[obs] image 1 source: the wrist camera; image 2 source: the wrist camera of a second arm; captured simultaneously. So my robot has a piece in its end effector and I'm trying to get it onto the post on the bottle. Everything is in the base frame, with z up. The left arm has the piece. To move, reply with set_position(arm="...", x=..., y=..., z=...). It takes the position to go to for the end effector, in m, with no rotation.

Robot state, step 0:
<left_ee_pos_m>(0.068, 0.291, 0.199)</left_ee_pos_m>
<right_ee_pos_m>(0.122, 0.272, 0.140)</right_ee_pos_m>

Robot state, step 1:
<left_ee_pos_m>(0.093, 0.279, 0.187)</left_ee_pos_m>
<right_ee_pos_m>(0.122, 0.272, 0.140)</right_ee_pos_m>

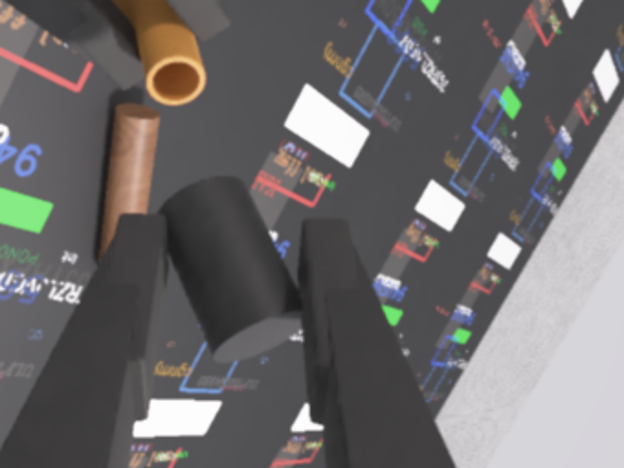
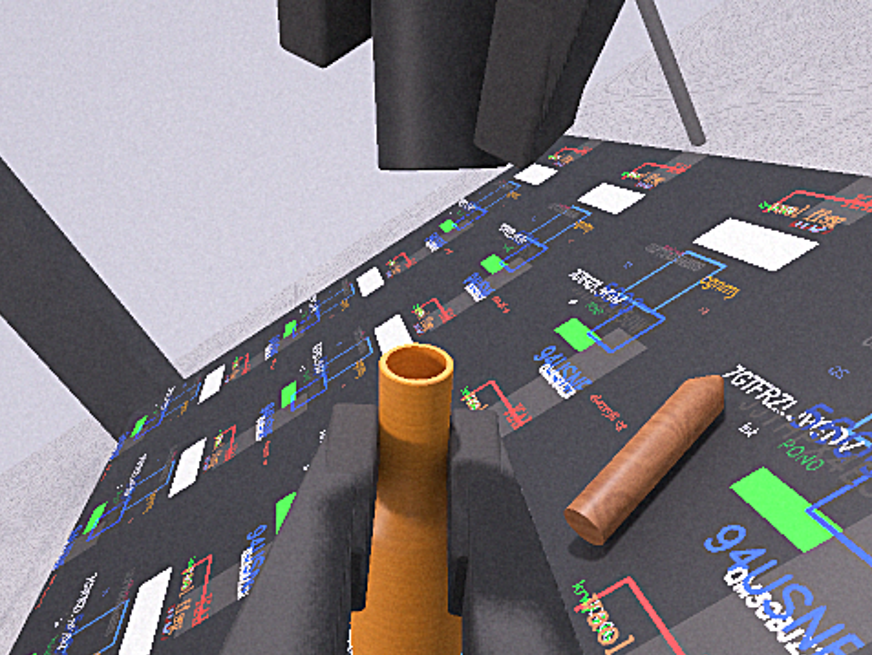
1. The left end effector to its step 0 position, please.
set_position(arm="left", x=0.068, y=0.291, z=0.199)
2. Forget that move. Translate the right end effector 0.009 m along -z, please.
set_position(arm="right", x=0.122, y=0.272, z=0.131)
